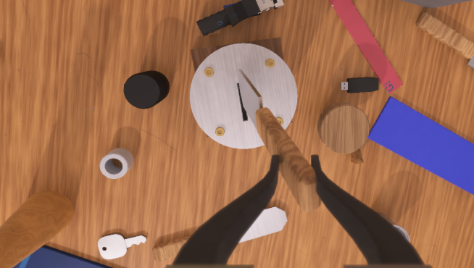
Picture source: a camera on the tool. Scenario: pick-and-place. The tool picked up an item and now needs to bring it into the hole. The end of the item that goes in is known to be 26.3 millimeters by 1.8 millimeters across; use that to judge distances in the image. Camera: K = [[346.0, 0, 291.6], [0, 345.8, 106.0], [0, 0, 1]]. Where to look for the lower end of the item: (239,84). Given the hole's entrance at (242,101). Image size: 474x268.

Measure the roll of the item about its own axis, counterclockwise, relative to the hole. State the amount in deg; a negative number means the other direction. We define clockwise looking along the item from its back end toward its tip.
-1
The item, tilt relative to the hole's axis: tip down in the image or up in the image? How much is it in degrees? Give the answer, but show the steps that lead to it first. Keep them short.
Tip at (239,84)
50 mm back along its center line: (257,112)
If it were straight, that would be at (240,93)
The difference has a component of 19.6 px down in the image
At about 1.81 px/mm, that's 19.6 / 1.81 = 10.8 mm
Its back end leans asin(10.8 / 50) = 12° that way, so its tip points up in the image
Answer: 12° up
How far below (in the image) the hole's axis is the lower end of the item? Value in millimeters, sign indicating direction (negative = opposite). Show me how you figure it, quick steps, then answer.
Tip at (239,84), hole at (242,101)
Gap along the axis ≈ 9.8 mm
Pushed straight in, it lands at (239,83)
Its miss has a component of 19.0 px up in the image
Scale that way ≈ 1.4 px/mm
Offset = 19.0 / 1.4 = 13.6 mm
Answer: -13.6
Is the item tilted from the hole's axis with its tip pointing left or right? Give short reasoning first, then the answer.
Tip at (239,84)
50 mm back along its center line: (257,112)
If it were straight, that would be at (240,93)
The difference has a component of 17.2 px right
At about 1.84 px/mm, that's 17.2 / 1.84 = 9.3 mm
Its back end leans asin(9.3 / 50) = 11° that way, so its tip points left
Answer: left
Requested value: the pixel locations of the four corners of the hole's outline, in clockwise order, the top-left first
(237,83), (241,82), (247,120), (243,120)
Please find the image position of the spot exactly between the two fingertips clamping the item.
(295,159)
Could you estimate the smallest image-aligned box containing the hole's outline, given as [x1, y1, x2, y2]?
[237, 82, 247, 120]
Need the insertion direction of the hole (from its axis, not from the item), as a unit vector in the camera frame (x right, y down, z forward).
[-0.15, -0.16, 0.98]
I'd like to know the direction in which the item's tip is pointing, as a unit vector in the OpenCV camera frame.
[-0.33, -0.36, 0.87]
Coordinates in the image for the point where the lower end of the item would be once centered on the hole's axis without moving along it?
(242,104)
